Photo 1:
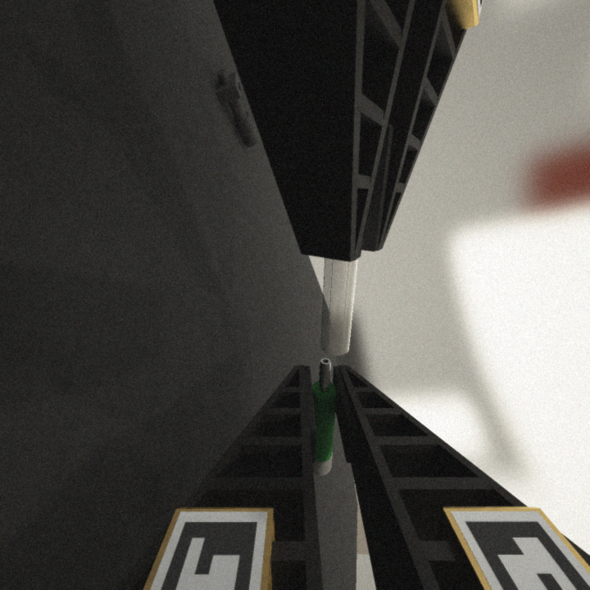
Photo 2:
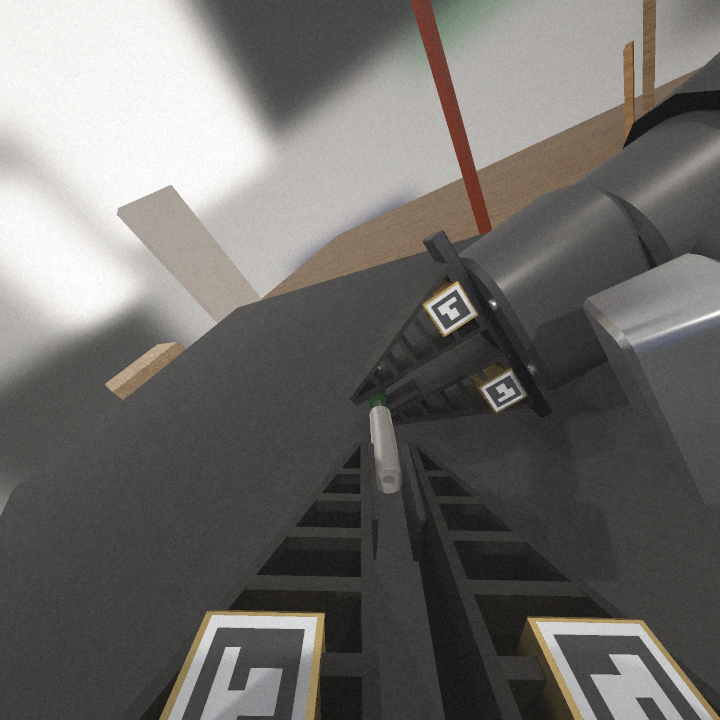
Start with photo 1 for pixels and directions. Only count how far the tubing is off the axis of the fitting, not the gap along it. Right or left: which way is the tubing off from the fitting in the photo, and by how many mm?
Right, 3 mm

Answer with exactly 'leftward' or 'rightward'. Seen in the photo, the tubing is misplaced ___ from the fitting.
rightward

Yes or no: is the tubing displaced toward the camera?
Yes
